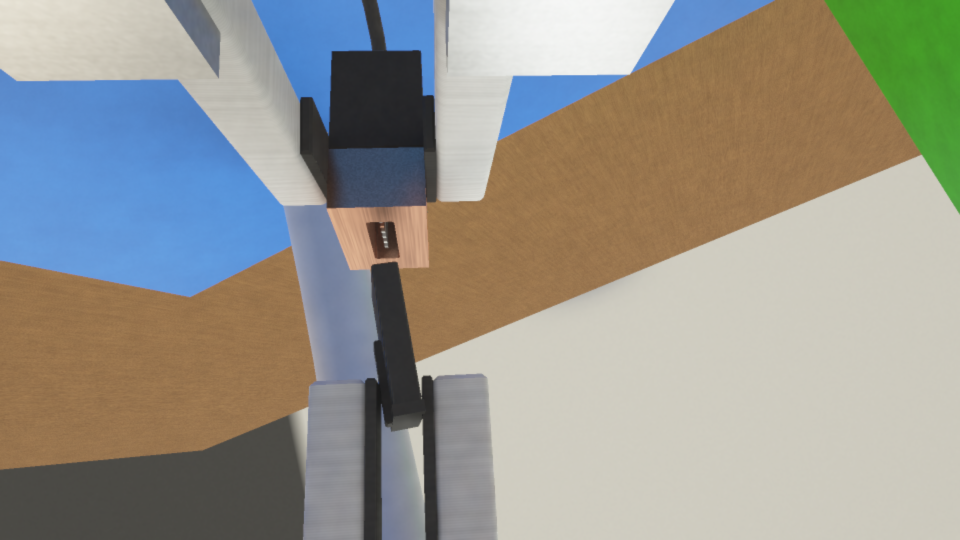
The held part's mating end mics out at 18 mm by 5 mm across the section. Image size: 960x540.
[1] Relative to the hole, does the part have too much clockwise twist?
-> Yes.
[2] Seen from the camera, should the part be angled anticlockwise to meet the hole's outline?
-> Yes
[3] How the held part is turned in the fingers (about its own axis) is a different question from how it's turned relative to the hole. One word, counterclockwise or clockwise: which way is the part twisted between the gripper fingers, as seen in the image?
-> clockwise
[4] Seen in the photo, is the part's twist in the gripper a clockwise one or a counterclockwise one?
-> It's a clockwise twist.
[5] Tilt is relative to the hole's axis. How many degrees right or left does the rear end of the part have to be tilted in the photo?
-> 8.5° left.
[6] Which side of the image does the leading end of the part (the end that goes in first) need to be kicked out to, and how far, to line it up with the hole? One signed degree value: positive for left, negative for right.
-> -8.5°
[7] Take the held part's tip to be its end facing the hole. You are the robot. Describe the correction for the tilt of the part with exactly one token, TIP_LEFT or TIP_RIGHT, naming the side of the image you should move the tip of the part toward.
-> TIP_RIGHT
